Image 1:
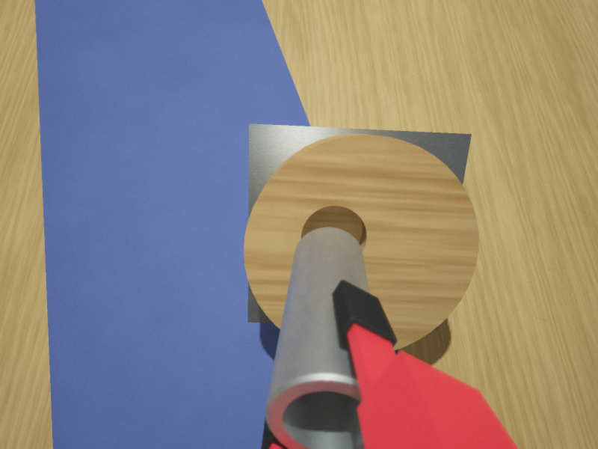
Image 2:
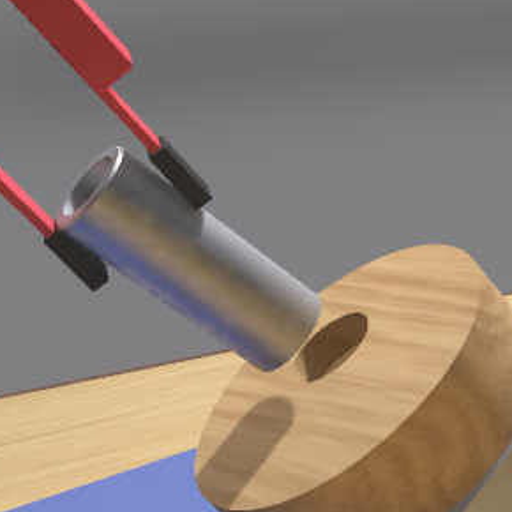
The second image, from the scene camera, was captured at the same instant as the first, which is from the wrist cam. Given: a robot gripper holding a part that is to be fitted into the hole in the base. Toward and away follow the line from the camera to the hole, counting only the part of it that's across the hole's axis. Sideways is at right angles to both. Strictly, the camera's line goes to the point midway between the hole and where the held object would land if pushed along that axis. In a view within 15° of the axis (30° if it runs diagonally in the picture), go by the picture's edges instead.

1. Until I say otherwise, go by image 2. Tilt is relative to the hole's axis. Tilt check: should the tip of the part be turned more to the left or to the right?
left
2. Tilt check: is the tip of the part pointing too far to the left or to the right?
right
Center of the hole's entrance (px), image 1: (333, 237)
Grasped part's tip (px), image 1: (328, 258)
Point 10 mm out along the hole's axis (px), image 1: (335, 244)
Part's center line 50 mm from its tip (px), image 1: (327, 335)
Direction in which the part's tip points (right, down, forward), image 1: [0.08, -0.42, 0.91]
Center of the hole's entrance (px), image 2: (329, 347)
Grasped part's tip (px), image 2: (289, 332)
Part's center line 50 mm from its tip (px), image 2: (167, 244)
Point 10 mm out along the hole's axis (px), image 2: (310, 327)
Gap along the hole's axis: 13.0 mm
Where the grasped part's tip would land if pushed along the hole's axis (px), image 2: (314, 359)
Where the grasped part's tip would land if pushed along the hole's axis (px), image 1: (326, 248)
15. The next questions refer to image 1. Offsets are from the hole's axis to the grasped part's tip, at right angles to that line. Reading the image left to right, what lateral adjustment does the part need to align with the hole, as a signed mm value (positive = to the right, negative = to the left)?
+4.9 mm
